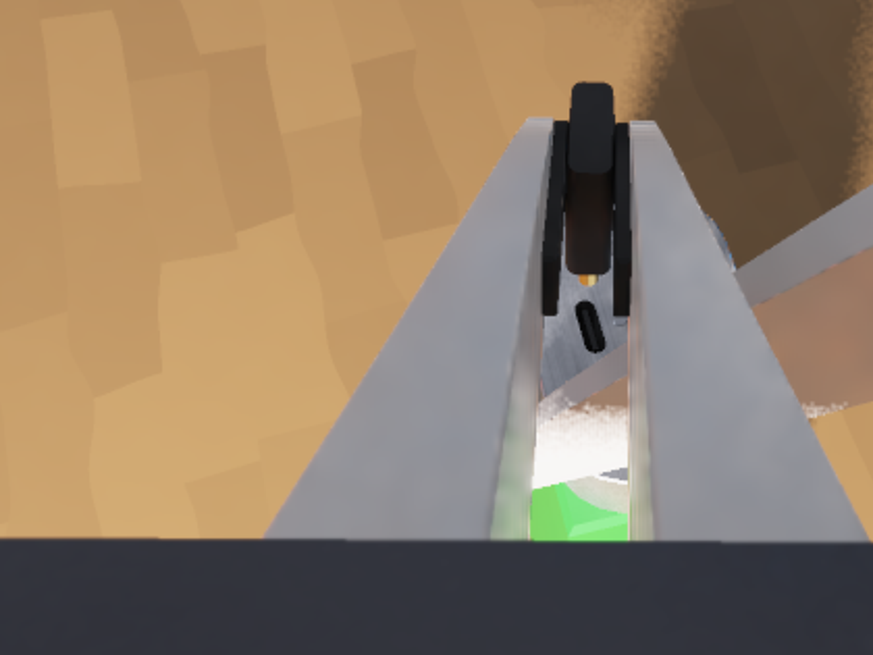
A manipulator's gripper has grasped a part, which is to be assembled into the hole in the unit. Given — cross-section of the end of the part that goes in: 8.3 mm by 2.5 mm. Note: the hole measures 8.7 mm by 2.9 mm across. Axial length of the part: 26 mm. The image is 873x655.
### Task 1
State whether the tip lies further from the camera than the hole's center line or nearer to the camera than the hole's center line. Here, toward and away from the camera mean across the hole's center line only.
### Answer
nearer

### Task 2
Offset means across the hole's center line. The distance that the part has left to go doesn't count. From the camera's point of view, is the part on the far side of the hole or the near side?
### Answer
The near side

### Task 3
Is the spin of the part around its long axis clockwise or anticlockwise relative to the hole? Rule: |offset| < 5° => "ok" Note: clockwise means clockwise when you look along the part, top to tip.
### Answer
clockwise

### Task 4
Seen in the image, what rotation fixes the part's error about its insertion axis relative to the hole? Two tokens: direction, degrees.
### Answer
anticlockwise 15

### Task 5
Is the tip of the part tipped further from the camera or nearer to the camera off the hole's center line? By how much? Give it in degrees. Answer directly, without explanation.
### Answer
0°

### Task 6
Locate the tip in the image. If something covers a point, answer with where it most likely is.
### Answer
(589, 260)

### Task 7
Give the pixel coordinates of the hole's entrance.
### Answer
(590, 326)

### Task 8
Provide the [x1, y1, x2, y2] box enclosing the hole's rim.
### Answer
[574, 300, 605, 353]

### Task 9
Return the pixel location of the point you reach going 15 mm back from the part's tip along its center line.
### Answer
(590, 186)

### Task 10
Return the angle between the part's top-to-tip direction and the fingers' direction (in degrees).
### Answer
64

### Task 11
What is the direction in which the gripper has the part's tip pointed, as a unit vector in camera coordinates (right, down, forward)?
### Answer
[-0.09, 0.59, 0.80]

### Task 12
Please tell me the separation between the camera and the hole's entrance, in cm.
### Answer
19.6 cm

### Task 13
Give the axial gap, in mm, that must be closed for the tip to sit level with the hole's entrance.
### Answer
19.0 mm

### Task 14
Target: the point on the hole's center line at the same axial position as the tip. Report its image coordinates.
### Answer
(591, 245)

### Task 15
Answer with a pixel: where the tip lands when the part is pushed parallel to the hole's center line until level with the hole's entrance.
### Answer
(587, 340)

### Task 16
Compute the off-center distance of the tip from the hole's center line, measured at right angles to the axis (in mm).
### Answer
2.3
